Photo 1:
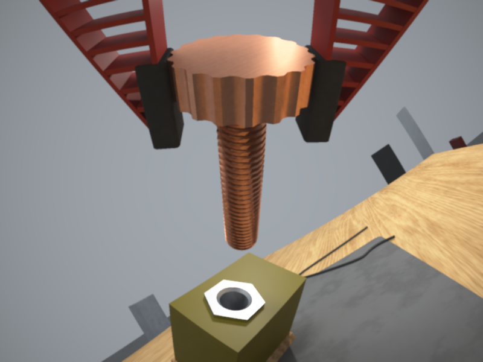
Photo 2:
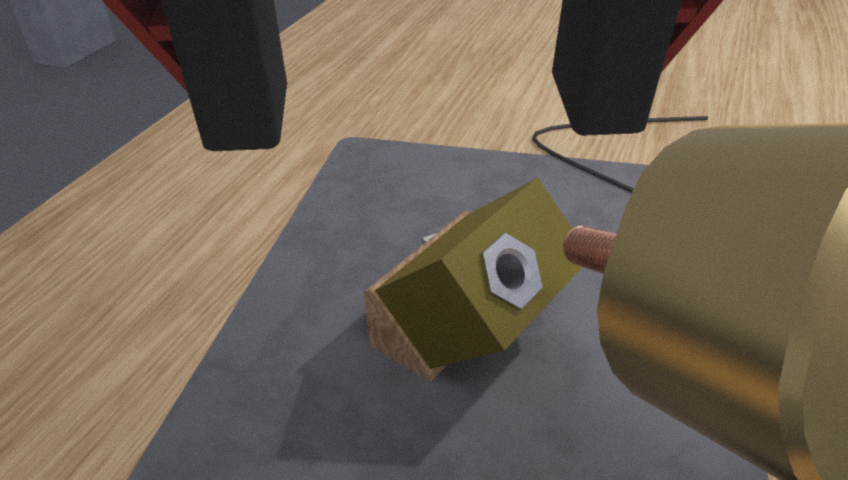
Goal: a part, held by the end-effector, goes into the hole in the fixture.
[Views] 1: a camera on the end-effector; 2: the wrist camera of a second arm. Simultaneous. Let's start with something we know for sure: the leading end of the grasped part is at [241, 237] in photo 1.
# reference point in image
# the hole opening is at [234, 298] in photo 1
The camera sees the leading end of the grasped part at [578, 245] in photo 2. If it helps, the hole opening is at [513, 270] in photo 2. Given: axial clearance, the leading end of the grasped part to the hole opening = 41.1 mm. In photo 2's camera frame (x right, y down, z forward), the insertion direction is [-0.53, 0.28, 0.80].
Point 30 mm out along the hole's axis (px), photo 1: [239, 255]
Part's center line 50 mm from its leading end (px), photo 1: [241, 159]
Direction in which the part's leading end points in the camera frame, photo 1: [0.00, 0.70, 0.72]
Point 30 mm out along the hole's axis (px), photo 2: [559, 252]
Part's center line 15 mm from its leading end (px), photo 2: [599, 250]
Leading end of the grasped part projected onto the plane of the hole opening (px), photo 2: [513, 270]
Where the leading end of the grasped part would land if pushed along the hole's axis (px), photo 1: [234, 298]
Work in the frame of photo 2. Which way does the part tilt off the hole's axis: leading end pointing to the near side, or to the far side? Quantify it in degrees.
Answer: Far side, 22 deg
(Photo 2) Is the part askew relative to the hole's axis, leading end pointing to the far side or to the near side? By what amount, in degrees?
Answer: Far side, 22 deg
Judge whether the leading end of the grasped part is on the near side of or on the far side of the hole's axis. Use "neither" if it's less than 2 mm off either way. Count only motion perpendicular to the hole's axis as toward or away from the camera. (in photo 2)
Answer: neither
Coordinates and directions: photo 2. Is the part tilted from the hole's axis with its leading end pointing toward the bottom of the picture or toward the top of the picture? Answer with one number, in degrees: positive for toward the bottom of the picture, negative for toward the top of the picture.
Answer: -19
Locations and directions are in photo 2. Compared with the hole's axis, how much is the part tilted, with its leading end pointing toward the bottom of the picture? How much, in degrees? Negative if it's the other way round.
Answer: -19
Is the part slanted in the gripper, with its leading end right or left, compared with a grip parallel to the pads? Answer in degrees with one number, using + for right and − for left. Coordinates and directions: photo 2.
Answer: 0
